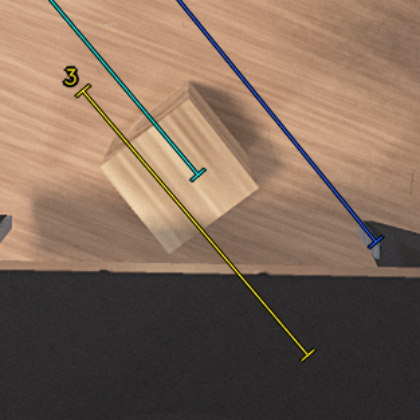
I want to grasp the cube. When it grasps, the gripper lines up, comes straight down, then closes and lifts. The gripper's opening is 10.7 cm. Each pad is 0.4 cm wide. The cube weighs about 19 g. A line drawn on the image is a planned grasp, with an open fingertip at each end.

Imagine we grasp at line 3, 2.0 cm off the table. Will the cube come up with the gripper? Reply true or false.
true
